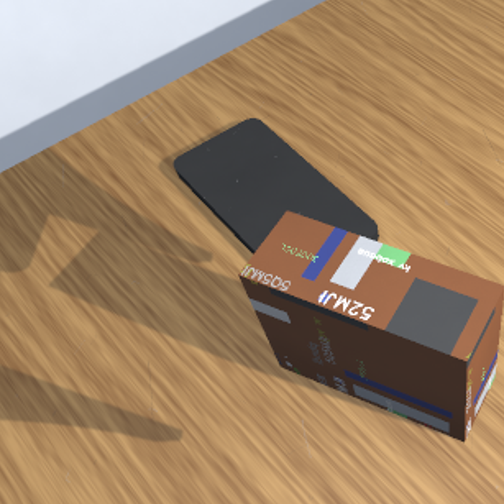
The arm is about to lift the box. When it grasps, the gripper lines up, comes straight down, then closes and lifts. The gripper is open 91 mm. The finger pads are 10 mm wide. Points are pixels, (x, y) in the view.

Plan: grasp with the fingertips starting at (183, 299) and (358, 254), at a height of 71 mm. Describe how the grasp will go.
A finger hits the box on the way in.
